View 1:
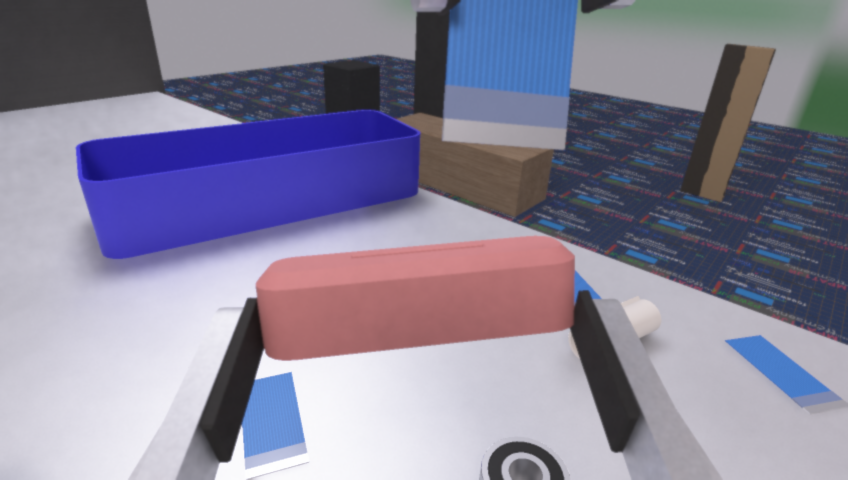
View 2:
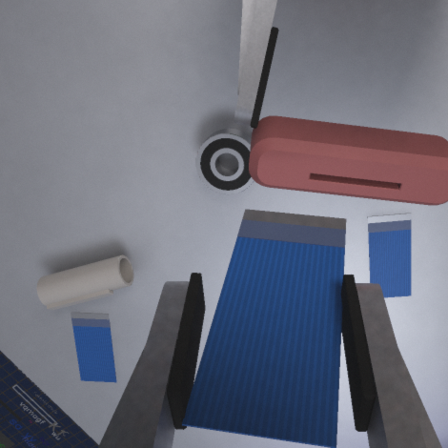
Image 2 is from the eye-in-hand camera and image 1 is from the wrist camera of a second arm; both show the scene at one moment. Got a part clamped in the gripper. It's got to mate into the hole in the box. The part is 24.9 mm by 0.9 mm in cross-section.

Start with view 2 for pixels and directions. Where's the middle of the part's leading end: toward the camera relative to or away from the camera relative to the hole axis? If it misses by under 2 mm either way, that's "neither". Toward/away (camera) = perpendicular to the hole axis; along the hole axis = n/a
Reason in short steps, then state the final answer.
View 2: tip at (295, 215), hole at (355, 182)
View 1: tip at (504, 145), hole at (418, 250)
Let g be the gap along the axis, d the offset away from view 2's camera, and s the offset to the right in view 2
s ≈ -16.8 mm
In view 2 it looks 4.3 mm out along the axis: 0.56 g + 0.82 d + 0.09 s = 4.3
In view 1 it looks 19.0 mm out along the axis: 0.97 g + 0.22 d - 0.1 s = 19.0
Solving: g = 19.2 mm, d = -6.0 mm
Answer: toward

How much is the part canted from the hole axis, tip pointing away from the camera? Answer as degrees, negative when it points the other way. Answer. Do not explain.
-2

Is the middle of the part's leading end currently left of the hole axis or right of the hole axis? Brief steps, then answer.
Tip at (295, 215), hole at (355, 182)
Gap along the axis ≈ 19.4 mm
Pushed straight in, it lands at (293, 173)
Its miss has a component of 60.5 px left
Scale that way ≈ 3.6 px/mm
Offset = 60.5 / 3.6 = 16.8 mm
Answer: left

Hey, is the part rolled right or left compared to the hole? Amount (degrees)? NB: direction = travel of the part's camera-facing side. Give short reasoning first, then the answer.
Across its tip, its midline runs from (246, 210) to (345, 219)
Matched to the hole, that would run from (246, 205) to (344, 224)
So it's rolled about 7° left
Answer: left, 7°

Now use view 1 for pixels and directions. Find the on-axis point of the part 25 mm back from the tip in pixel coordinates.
(515, 8)

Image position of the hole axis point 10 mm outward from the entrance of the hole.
(415, 200)

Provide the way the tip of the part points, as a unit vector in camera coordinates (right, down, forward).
[-0.06, 0.99, 0.13]

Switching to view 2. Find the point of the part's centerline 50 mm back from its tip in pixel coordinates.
(262, 407)

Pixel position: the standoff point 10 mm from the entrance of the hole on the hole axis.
(360, 202)

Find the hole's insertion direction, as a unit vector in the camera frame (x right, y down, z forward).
[0.01, -0.61, 0.79]

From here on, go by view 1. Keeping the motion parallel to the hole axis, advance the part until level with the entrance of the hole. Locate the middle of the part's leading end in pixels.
(507, 243)

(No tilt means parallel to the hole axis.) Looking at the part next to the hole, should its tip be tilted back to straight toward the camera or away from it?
Its tip should be tilted back away from the camera.

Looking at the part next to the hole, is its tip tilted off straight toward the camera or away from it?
Its tip is tilted off toward the camera.

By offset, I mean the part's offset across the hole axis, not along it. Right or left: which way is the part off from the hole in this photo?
It's off to the right.
